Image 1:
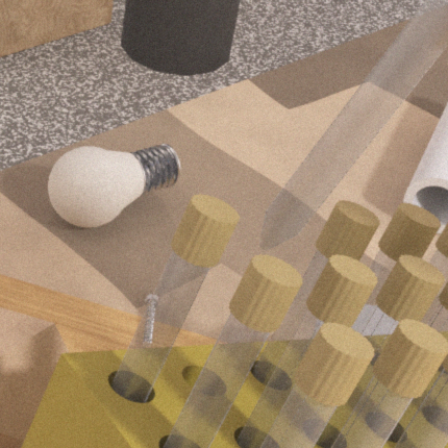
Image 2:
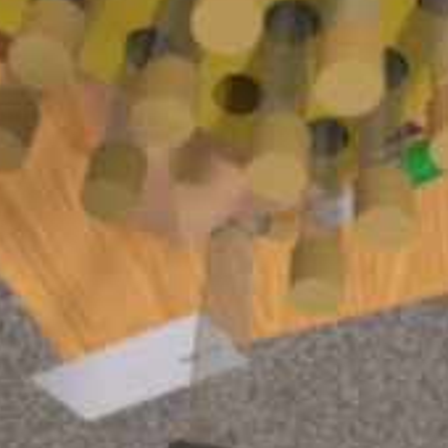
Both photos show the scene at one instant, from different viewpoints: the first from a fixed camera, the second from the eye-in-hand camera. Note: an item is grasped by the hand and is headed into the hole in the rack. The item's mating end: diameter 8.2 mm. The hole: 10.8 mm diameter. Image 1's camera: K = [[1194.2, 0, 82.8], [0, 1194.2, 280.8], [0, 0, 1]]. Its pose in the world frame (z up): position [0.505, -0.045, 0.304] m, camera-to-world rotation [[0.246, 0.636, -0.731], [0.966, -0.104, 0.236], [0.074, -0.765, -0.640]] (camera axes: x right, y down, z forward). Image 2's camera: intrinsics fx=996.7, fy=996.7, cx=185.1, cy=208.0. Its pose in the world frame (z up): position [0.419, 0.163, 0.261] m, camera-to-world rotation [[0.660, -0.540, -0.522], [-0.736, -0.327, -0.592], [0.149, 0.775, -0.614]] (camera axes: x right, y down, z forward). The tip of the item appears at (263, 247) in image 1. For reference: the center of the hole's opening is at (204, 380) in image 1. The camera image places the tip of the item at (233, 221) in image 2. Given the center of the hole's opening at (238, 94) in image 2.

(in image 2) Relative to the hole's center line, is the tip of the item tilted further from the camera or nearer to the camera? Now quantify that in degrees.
11° further
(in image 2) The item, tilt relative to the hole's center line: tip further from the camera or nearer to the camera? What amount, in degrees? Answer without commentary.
11° further
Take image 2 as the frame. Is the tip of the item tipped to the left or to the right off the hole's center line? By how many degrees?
1° left
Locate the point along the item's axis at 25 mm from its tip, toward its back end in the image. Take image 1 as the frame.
(332, 156)
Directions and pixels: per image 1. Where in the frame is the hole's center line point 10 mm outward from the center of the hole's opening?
(222, 345)
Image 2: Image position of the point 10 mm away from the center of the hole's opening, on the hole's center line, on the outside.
(234, 125)
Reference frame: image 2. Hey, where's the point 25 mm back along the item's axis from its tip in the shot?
(225, 307)
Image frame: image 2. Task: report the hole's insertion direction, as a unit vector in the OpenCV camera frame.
[0.13, -0.68, 0.72]
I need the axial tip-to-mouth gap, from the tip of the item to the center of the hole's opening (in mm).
36.3
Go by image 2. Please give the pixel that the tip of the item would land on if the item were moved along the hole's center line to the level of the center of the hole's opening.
(249, 100)
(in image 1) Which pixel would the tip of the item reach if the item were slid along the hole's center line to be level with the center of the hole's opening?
(195, 381)
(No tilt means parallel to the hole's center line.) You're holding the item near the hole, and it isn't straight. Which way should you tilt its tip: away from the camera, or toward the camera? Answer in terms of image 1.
toward
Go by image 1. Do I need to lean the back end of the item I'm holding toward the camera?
No.
